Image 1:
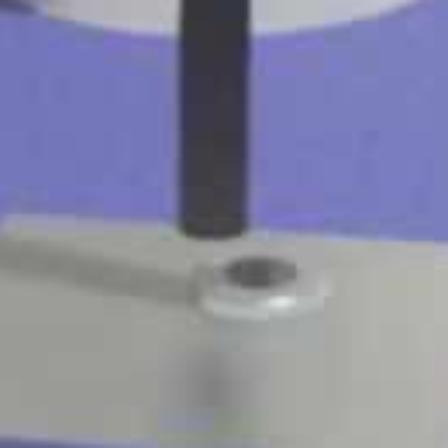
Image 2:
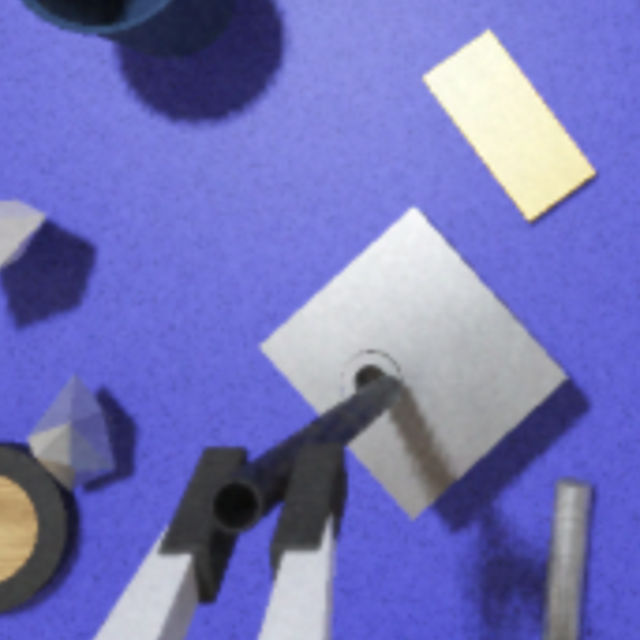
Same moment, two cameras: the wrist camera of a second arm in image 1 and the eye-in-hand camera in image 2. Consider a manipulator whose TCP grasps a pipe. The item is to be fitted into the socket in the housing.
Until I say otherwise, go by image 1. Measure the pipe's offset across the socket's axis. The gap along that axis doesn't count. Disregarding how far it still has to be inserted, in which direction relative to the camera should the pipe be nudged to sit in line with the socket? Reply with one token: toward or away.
away
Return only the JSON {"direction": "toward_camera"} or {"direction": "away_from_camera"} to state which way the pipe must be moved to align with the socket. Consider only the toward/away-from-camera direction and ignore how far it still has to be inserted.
{"direction": "away_from_camera"}
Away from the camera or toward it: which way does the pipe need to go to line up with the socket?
away
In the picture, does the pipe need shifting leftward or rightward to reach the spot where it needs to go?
It needs shifting rightward.
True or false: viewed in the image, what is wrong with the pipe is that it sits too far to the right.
False
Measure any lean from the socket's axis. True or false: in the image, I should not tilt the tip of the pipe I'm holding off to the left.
True
